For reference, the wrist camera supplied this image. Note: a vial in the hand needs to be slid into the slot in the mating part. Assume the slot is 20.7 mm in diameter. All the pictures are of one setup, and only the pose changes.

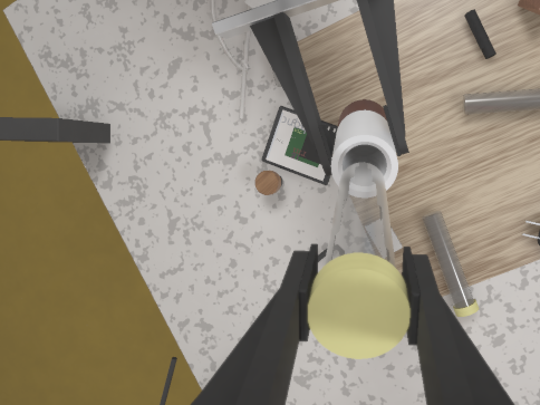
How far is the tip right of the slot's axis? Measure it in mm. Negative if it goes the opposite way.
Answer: -1

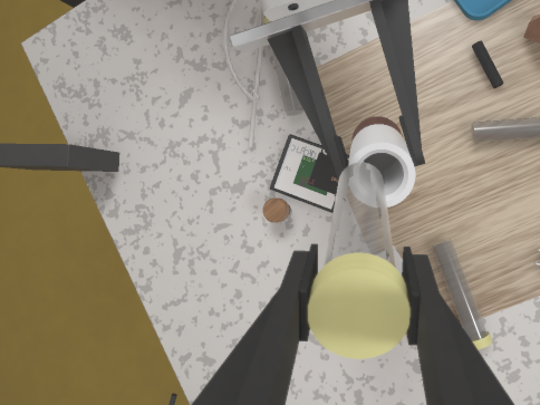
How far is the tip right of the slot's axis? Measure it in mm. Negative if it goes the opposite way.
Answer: -9

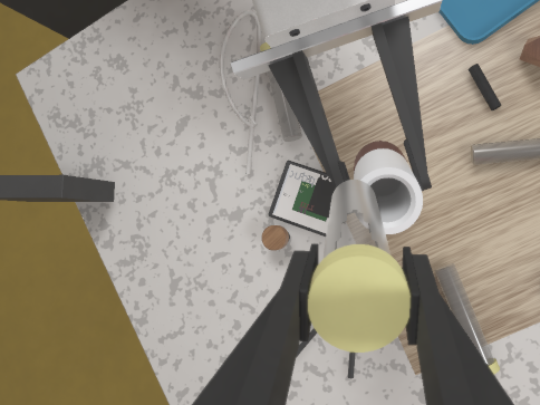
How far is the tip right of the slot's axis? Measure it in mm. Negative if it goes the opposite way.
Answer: -15

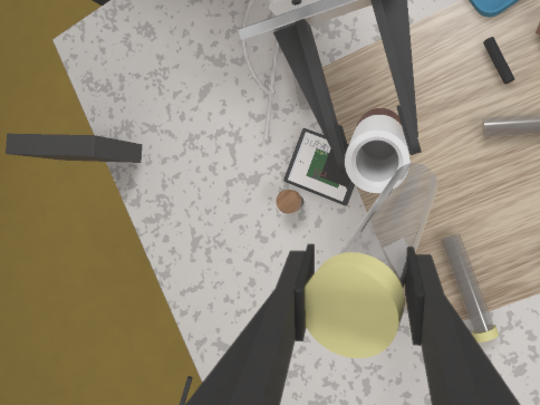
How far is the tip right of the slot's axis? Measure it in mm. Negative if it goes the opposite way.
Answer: +17

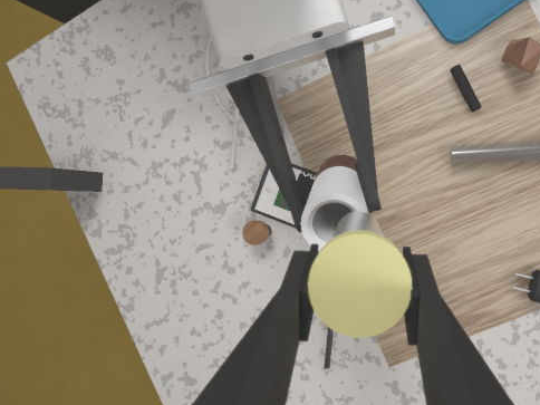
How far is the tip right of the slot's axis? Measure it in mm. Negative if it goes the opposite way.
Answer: +11

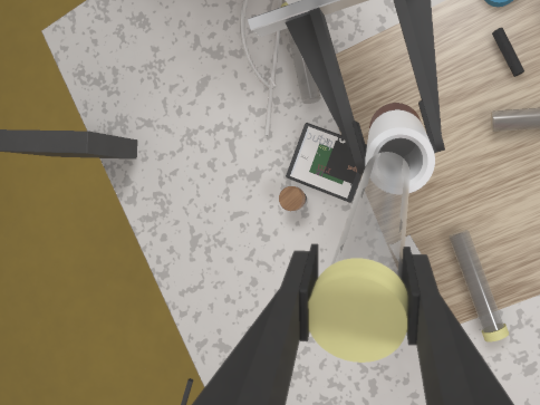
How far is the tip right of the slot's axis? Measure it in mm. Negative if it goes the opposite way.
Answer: -6

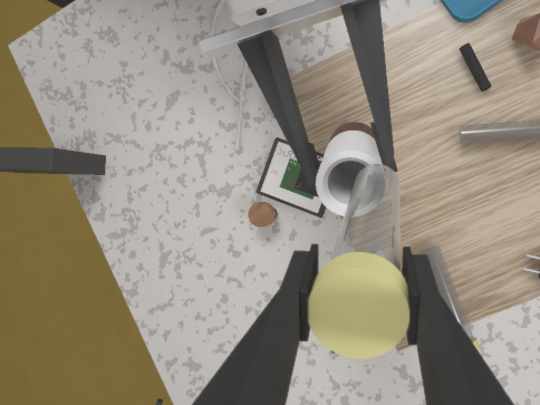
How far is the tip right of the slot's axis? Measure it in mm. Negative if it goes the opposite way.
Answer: +12

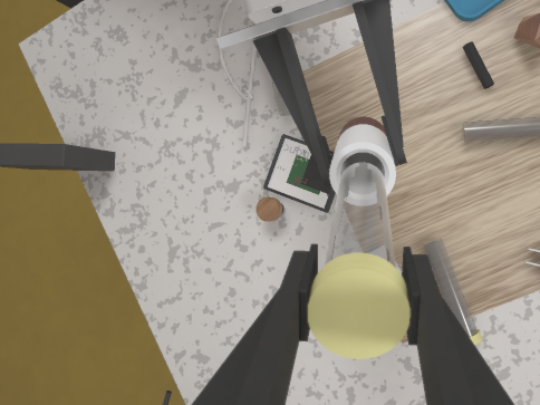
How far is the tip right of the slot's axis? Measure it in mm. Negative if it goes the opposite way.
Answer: 0
